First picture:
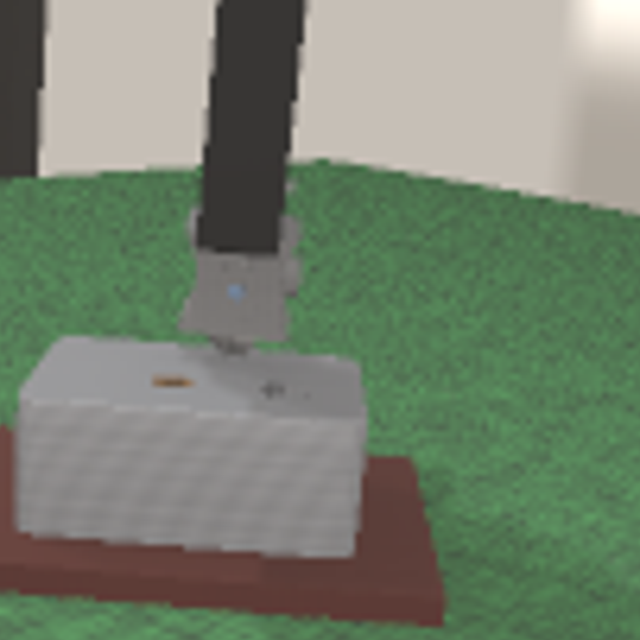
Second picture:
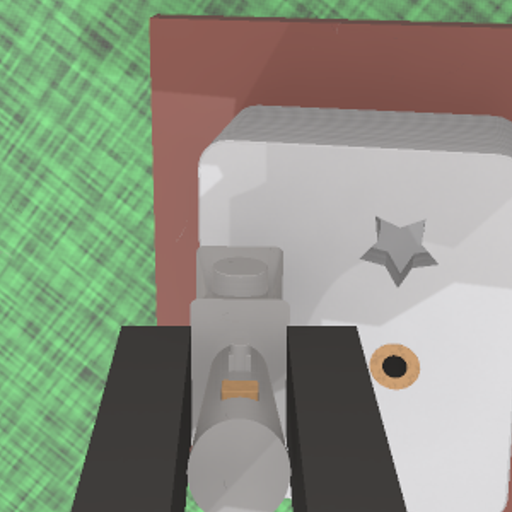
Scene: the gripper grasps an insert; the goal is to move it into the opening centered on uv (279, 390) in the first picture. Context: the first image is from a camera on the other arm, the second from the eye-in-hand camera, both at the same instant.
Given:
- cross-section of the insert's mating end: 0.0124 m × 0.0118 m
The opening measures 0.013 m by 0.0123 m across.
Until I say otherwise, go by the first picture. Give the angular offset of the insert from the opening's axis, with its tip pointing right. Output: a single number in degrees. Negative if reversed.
-1
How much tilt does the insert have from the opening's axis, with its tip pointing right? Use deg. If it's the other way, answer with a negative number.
-1
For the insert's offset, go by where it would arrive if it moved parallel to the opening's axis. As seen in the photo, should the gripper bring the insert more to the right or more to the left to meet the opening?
It should bring it more to the right.
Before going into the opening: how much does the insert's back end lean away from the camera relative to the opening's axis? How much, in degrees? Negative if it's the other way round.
-12
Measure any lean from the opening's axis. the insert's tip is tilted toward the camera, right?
no
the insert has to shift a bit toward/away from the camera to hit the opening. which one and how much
toward, 26.6 mm
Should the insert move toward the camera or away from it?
toward
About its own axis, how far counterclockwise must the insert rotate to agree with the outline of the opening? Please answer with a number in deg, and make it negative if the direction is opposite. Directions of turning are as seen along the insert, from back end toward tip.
1
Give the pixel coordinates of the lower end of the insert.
(231, 351)
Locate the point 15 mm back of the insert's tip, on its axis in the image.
(238, 286)
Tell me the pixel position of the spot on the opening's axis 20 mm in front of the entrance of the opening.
(287, 289)
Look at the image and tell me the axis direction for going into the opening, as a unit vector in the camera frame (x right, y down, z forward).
[-0.08, 0.94, 0.33]
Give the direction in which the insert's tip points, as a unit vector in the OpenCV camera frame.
[-0.10, 0.85, 0.52]
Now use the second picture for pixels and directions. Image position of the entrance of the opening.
(399, 249)
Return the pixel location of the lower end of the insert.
(238, 297)
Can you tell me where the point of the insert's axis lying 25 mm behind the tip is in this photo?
(238, 362)
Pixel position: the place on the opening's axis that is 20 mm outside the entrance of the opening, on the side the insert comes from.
(390, 298)
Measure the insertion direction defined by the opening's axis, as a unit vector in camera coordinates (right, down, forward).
[0.21, -0.25, 0.95]
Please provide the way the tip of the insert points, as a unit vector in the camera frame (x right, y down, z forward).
[0.00, -0.23, 0.97]
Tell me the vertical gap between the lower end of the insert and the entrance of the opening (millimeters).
0.7
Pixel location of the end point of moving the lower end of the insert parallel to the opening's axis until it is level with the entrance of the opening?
(239, 296)
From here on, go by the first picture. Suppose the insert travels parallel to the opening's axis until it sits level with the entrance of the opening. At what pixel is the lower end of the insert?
(231, 355)
